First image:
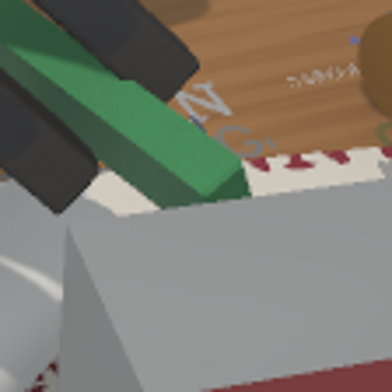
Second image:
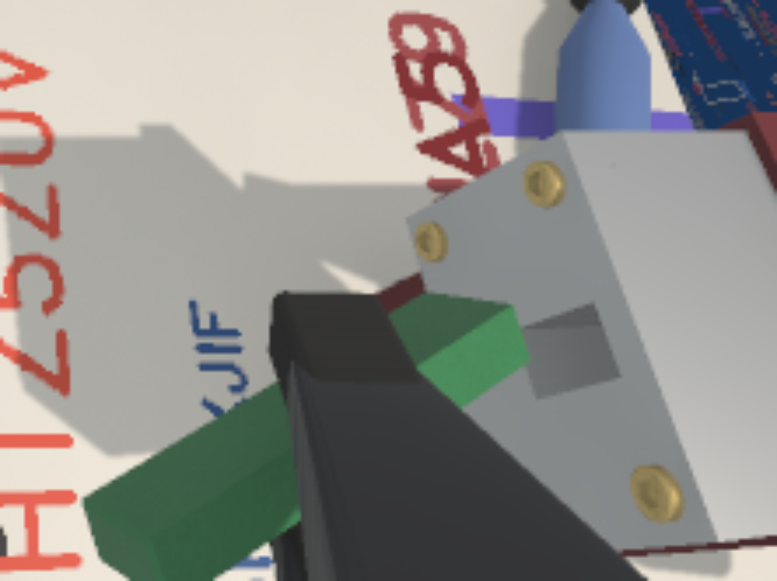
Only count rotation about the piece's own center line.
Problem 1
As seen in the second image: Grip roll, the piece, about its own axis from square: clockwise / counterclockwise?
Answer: counterclockwise
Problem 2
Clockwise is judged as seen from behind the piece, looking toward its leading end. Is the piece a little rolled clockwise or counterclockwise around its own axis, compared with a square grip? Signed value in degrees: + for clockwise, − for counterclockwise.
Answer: -22.4
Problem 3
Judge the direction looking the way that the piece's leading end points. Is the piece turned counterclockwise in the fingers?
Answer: yes
